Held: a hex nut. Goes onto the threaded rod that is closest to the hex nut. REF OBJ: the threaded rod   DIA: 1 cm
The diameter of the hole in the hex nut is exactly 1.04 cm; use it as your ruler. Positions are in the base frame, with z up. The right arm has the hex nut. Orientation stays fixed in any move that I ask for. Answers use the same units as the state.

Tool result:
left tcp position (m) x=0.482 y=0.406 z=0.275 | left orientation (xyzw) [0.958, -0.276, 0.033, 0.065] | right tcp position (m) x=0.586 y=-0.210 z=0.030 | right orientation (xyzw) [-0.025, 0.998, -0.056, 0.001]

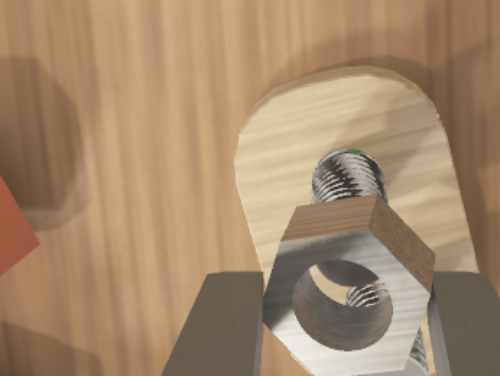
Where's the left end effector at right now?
x=0.482 y=0.406 z=0.275
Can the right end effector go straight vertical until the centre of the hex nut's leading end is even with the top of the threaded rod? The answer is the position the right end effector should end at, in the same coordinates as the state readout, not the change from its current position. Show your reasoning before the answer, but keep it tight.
Now at x=0.586 y=-0.210 z=0.030
Move by x=0.000 y=0.000 z=-0.003
x: 0.586 + 0.000 = 0.586
y: -0.210 + 0.000 = -0.210
z: 0.030 - 0.003 = 0.027
Final answer: x=0.586 y=-0.210 z=0.027
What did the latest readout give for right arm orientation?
[-0.025, 0.998, -0.056, 0.001]
